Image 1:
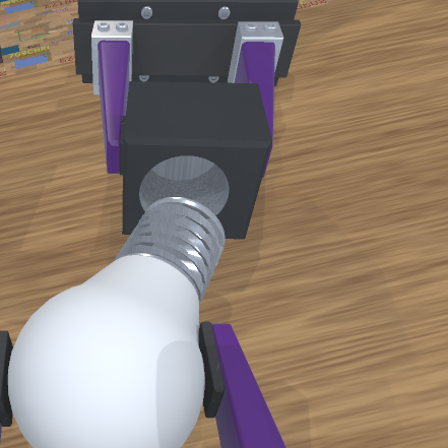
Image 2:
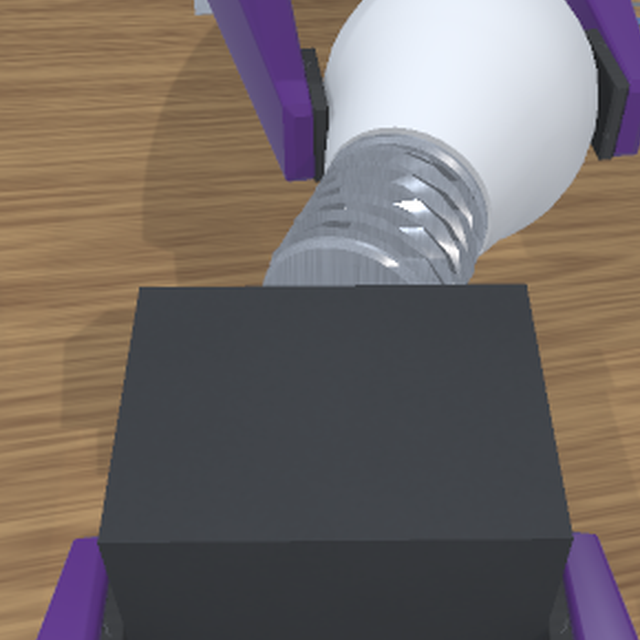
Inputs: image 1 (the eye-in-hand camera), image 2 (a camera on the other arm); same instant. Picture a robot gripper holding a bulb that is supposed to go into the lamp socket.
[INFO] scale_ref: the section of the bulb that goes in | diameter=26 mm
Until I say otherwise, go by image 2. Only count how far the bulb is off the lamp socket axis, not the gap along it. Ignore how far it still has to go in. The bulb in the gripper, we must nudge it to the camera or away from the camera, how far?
To the camera, 2 mm.
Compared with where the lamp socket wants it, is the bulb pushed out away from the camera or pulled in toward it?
Pushed out
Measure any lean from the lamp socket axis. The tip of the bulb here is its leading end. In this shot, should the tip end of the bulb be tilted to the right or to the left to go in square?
It should be tilted to the right.
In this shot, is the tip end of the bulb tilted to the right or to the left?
It's tilted to the left.
